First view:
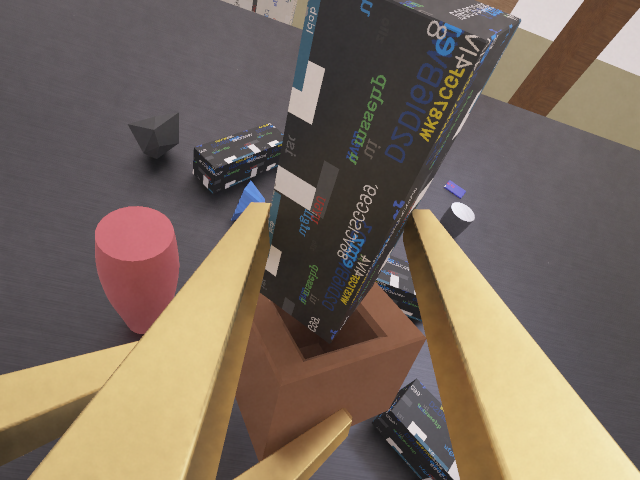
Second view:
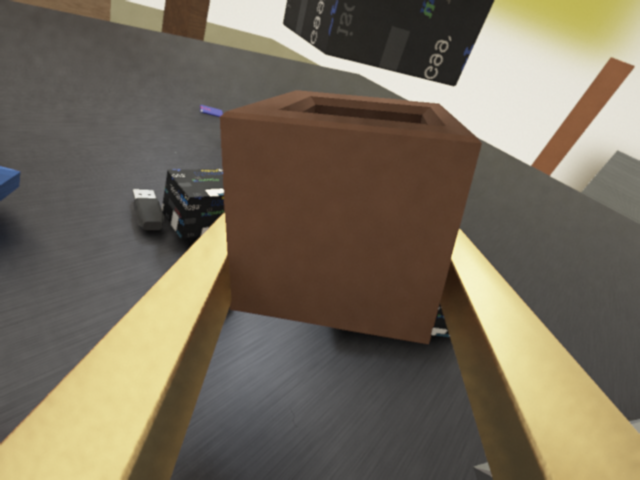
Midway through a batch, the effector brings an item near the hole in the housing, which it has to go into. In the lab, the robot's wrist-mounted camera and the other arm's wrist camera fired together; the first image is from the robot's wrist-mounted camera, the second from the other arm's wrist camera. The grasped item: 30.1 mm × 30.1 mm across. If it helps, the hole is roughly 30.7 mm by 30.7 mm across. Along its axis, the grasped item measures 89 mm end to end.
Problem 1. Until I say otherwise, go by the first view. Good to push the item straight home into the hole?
No. Swing the item's rear end 4 deg left and 13 deg to the far side, pivoting on its tip. Turn it 31 deg clockwise, as seen from its rear end. Shift the item 5 mm right and 2 mm to the far side. Then guide it straight in.
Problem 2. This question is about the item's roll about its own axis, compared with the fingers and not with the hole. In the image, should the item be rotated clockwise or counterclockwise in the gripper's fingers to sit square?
counterclockwise
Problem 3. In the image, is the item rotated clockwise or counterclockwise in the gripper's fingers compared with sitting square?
clockwise
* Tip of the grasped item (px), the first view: [316, 288]
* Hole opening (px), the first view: [324, 312]
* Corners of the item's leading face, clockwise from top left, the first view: [255, 290], [306, 243], [372, 286], [329, 344]
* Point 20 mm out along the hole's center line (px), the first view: [336, 270]
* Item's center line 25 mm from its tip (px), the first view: [335, 239]
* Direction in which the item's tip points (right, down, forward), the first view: [-0.23, 0.68, 0.70]
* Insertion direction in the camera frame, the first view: [-0.21, 0.83, 0.52]
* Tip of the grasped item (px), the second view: [363, 54]
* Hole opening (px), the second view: [365, 108]
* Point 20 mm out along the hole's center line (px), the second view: [376, 13]
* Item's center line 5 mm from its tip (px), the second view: [371, 29]
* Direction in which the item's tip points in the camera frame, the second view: [-0.26, 0.80, 0.55]
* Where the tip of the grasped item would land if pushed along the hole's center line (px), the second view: [357, 110]
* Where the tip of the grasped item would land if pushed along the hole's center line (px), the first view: [310, 312]
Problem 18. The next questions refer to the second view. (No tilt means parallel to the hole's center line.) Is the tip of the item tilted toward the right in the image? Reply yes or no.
no
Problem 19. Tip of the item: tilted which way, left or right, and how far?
12° to the left
